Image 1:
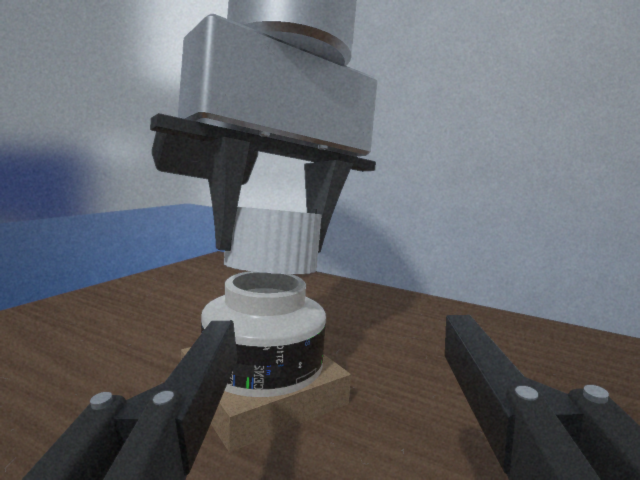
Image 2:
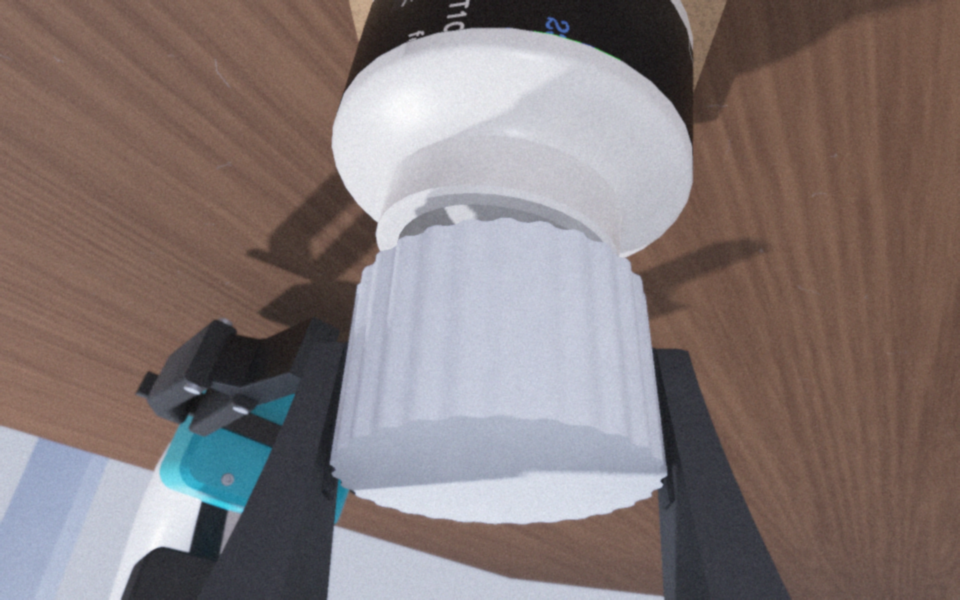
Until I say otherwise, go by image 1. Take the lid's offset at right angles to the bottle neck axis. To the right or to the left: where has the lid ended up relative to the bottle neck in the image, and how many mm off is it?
To the right, 2.1 mm

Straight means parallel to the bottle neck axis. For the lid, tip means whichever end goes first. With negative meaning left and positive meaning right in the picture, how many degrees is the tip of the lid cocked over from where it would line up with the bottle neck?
-3°

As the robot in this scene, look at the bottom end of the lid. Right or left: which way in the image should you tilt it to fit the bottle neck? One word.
right

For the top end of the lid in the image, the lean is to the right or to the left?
right

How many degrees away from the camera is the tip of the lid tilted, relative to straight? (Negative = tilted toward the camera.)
-9°

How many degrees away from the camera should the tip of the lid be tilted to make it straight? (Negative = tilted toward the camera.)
9°

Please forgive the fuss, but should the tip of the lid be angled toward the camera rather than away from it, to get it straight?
No
